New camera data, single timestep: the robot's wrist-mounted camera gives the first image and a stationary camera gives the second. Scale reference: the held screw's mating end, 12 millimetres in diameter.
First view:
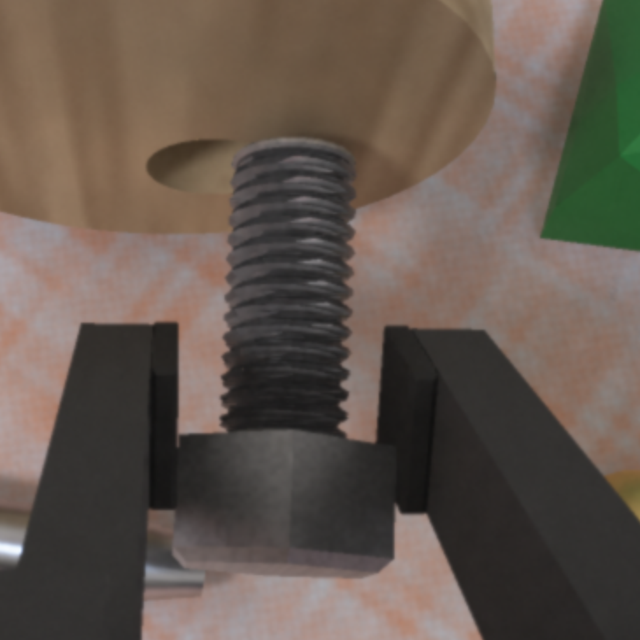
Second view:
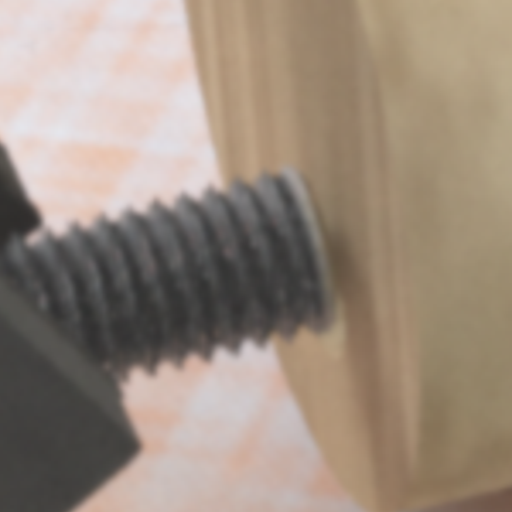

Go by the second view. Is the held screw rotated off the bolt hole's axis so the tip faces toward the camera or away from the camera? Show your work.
If it were straight, the held screw would be seen about 78° from end-on
It's seen about 82° from end-on
Its rear end leans 82 - 78 = 4° away from the camera, so its tip points toward the camera
=> toward
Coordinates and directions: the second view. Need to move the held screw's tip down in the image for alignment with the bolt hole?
yes
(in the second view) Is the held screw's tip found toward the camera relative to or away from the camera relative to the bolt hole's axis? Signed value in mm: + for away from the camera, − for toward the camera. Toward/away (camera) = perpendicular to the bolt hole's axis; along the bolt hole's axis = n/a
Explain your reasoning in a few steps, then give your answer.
The second view: tip at (313, 247), bolt hole at (314, 262)
The first view: tip at (294, 159), bolt hole at (212, 167)
Let g be the gap along the axis, d the offset away from the second view's camera, and s the offset downward in the second view
s ≈ -1.0 mm
In the second view it looks -0.2 mm out along the axis: 0.98 g + 0.21 d = -0.2
In the first view it looks 7.7 mm across the axis (right is positive): -0.83 d + 0.56 s = 7.7
Solving: g = 1.9 mm, d = -10.0 mm
=> -10.0
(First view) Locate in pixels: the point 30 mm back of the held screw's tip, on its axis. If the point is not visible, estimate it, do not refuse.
(281, 474)
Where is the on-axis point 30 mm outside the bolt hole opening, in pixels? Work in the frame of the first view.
(210, 463)
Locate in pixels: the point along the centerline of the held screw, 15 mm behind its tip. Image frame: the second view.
(99, 301)
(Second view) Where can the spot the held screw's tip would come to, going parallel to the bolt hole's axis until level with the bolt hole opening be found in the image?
(340, 240)
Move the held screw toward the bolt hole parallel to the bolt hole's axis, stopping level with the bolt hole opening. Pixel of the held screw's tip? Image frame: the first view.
(293, 140)
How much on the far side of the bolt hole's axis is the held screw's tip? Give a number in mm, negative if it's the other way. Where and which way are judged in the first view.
-6.2
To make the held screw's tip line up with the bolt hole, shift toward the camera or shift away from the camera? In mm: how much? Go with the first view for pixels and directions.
away, 6.2 mm
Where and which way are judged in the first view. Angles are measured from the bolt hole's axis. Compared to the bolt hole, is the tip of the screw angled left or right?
Right.
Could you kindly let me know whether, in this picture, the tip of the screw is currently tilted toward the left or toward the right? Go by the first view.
The tip is tilted toward the right.
